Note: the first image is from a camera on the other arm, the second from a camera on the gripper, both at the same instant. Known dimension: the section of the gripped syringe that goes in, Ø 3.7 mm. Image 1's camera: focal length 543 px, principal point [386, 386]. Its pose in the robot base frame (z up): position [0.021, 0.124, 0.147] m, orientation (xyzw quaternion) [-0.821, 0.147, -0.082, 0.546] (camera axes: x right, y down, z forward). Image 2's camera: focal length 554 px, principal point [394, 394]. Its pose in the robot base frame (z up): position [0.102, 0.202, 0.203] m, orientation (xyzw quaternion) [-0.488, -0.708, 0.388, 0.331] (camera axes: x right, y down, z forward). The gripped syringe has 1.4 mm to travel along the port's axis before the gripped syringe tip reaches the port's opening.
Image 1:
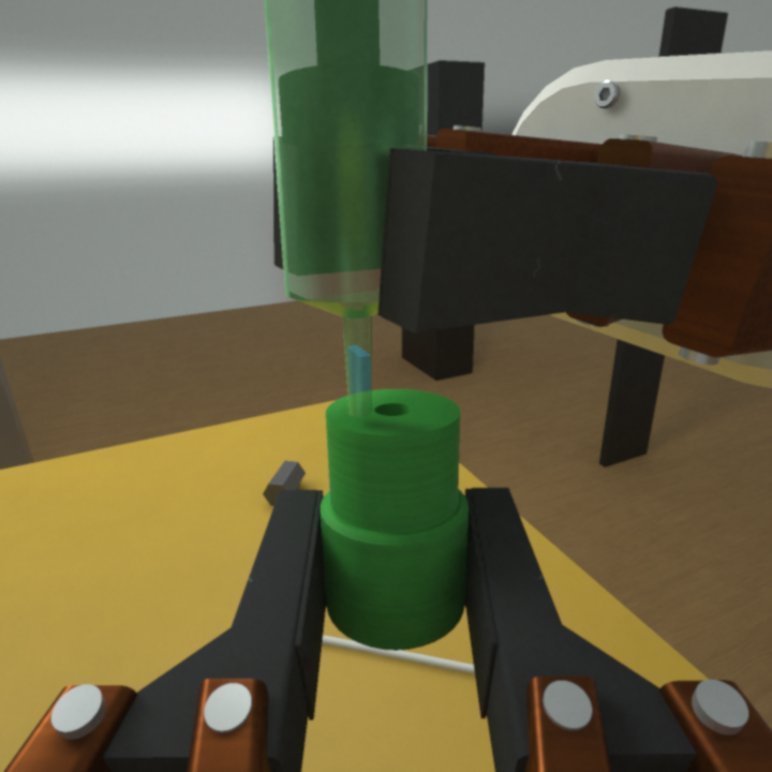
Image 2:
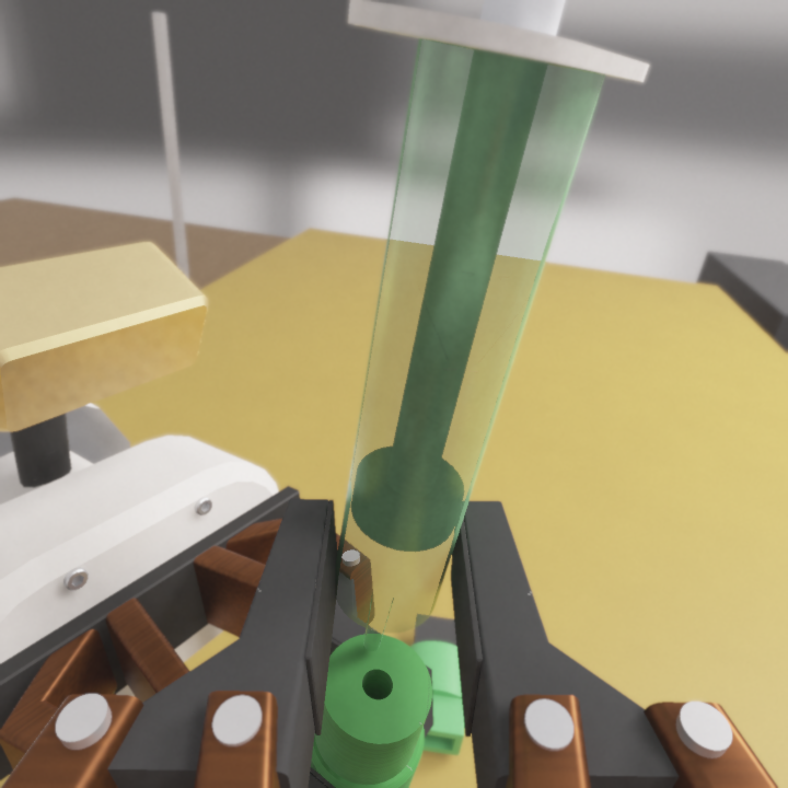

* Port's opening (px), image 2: [377, 684]
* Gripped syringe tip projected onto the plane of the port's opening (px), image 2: [370, 647]
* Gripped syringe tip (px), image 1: [360, 413]
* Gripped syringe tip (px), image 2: [371, 643]
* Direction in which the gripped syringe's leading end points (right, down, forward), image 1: [0.02, 0.95, 0.30]
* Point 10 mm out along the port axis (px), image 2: [386, 649]

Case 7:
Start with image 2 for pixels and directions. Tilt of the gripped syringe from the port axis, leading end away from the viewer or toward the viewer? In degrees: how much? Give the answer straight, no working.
0 degrees
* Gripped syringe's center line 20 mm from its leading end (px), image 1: [355, 258]

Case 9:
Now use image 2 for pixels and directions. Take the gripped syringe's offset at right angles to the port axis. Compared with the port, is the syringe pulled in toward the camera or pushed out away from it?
Pushed out

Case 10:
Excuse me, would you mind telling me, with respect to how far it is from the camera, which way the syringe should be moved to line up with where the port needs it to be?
Nearer the camera
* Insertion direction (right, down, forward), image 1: [0.02, 0.95, 0.30]
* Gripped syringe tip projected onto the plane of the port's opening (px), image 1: [360, 423]
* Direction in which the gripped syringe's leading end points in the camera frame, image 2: [-0.16, 0.83, 0.53]
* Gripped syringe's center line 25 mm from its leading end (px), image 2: [394, 548]
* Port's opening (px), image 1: [392, 409]
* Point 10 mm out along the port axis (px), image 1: [391, 340]

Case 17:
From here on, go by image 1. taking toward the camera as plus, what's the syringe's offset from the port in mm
+5 mm

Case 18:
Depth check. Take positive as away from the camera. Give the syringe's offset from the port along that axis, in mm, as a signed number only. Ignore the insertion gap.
-5
